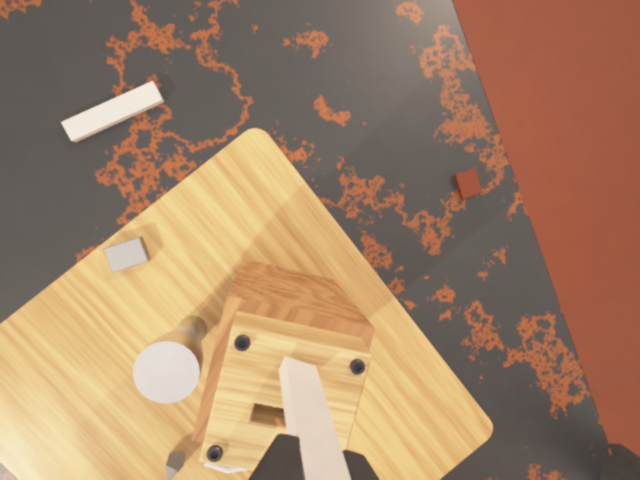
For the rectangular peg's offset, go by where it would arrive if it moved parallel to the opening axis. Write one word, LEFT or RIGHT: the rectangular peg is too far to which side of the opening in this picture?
RIGHT
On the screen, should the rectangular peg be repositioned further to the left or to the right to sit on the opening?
It should be repositioned further to the left.
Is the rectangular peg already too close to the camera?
Yes
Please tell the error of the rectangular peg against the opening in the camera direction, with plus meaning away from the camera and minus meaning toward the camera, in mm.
-20 mm
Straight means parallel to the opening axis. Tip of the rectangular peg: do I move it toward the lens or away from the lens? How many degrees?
Away from the lens, 7°
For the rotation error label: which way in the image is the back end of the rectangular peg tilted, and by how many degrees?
Right, 2°
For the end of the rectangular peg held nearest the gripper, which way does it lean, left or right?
right
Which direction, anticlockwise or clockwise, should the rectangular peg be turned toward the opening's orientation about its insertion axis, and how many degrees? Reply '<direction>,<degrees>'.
anticlockwise,7
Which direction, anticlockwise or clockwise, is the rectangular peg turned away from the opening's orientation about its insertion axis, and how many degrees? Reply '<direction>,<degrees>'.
clockwise,7
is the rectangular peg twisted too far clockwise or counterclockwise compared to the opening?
clockwise
